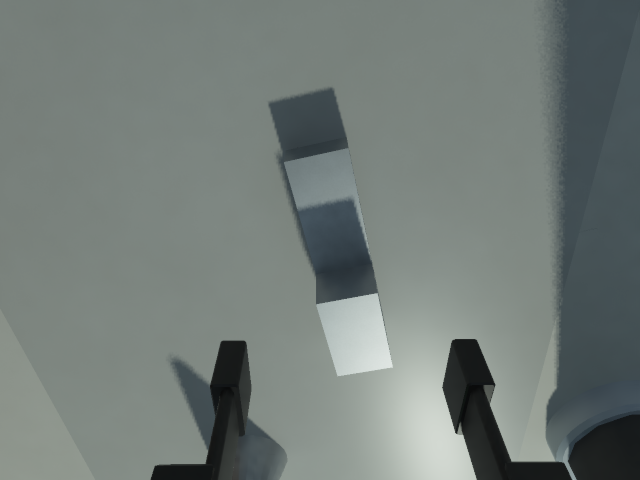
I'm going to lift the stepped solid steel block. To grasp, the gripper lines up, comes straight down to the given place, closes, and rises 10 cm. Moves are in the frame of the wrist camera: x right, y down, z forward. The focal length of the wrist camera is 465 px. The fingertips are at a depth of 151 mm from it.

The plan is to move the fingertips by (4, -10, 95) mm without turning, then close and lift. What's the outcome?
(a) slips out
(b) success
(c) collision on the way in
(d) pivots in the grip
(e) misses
b
